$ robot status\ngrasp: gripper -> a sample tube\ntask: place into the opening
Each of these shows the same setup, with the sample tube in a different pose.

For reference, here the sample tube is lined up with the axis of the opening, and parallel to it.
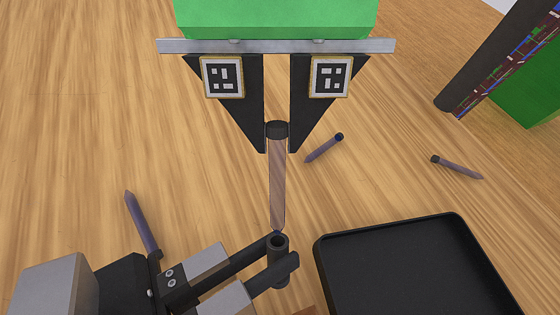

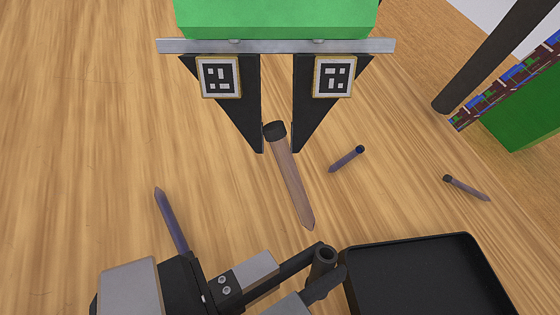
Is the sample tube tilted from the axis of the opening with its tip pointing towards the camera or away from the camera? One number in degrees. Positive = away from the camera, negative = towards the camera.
9
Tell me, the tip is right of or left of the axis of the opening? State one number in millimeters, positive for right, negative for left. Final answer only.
-14.1
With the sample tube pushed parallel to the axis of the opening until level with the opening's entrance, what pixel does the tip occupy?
(307, 247)
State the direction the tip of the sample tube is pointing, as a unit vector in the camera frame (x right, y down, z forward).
[0.32, 0.82, 0.47]
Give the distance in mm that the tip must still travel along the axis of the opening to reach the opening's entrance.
18.1 mm

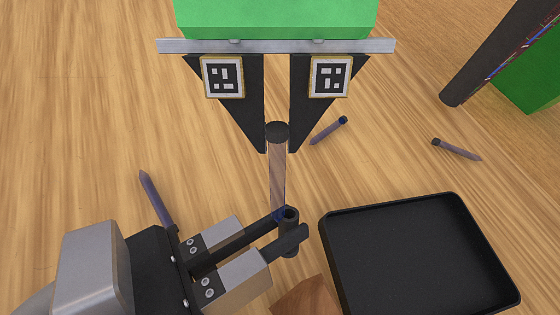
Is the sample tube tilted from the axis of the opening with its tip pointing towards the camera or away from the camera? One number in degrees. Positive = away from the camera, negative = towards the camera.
7
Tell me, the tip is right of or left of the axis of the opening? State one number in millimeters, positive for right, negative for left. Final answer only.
-8.1
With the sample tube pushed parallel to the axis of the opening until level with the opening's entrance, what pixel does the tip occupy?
(277, 221)
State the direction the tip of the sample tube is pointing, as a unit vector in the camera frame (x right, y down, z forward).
[0.00, 0.77, 0.64]
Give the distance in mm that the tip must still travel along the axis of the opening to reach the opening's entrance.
0.3 mm

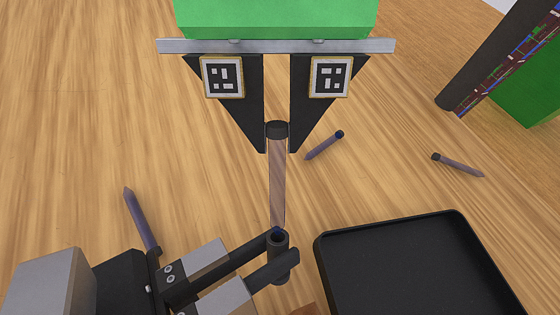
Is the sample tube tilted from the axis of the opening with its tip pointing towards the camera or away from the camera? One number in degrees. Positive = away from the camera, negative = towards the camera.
0
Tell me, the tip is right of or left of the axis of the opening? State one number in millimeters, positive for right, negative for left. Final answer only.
0.0
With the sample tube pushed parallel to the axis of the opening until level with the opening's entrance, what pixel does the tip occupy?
(277, 236)
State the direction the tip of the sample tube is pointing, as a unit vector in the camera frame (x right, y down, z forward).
[0.00, 0.87, 0.49]
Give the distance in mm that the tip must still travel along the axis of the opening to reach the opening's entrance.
2.8 mm

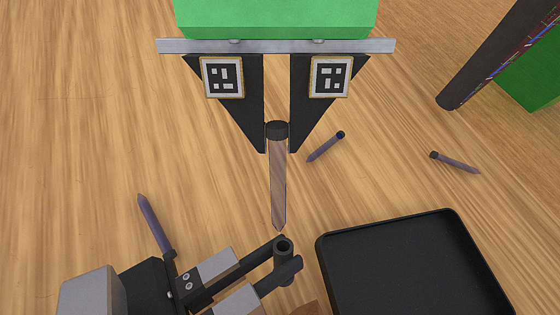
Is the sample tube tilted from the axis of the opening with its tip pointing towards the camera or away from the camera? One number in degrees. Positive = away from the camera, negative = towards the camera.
-1
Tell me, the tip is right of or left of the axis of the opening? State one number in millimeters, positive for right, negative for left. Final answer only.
-2.9
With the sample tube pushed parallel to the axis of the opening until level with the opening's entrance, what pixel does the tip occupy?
(279, 250)
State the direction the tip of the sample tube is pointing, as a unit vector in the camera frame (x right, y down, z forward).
[0.01, 0.85, 0.53]
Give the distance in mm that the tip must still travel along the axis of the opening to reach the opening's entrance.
23.0 mm

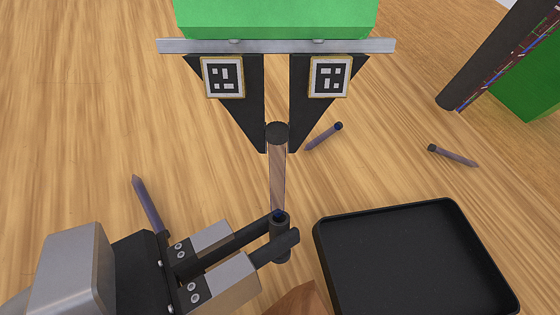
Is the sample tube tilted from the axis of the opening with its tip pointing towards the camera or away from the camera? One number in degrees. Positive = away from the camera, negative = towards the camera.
13
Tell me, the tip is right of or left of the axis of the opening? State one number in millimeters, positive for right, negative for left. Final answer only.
-1.4
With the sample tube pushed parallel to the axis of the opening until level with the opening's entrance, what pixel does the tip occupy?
(277, 217)
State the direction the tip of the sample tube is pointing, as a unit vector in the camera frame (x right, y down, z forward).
[-0.01, 0.73, 0.69]
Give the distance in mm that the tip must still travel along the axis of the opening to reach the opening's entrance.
1.9 mm

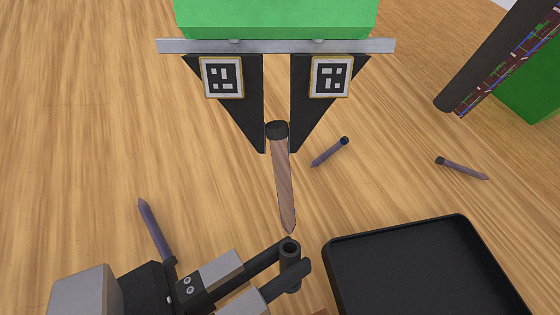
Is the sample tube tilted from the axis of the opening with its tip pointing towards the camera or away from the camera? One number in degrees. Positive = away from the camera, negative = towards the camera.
0
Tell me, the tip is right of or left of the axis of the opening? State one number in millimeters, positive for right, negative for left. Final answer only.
0.1
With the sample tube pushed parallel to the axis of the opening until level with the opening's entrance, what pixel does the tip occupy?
(290, 248)
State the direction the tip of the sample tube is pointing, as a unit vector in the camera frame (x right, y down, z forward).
[0.11, 0.86, 0.49]
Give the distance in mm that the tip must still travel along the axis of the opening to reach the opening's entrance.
16.1 mm
